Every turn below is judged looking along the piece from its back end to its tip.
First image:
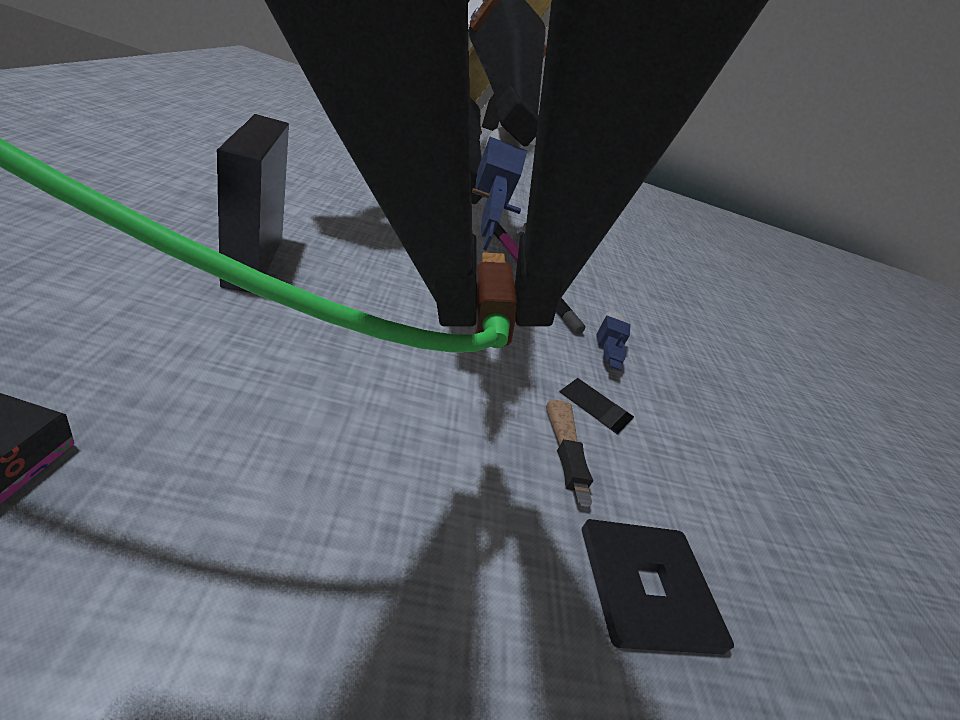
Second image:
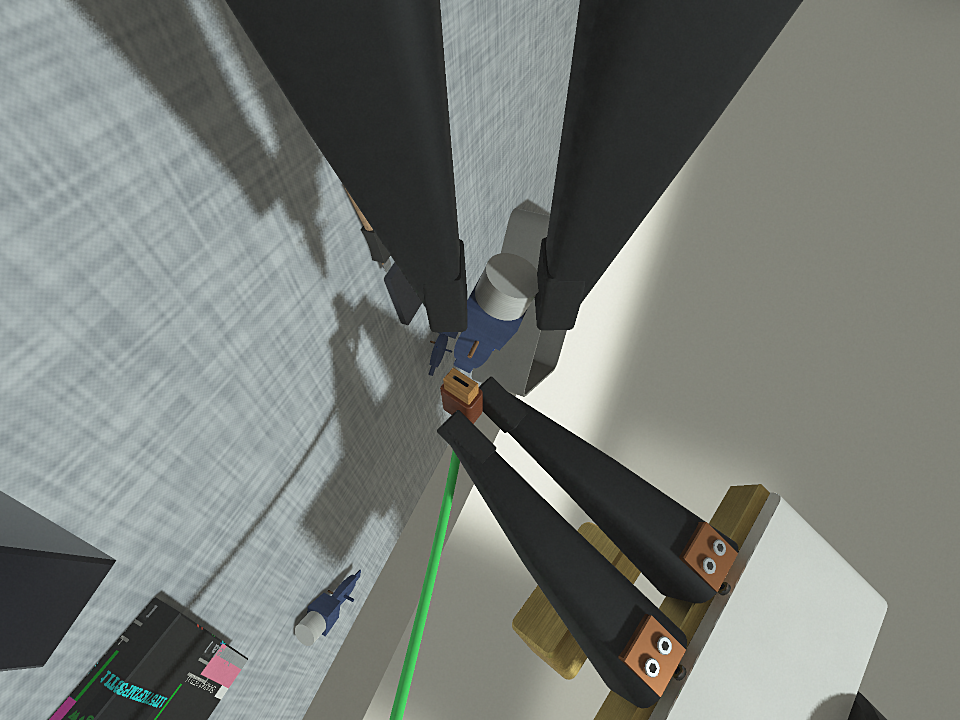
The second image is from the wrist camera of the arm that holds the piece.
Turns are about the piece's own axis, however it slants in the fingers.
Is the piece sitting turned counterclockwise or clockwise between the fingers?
clockwise
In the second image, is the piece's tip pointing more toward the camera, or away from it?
away
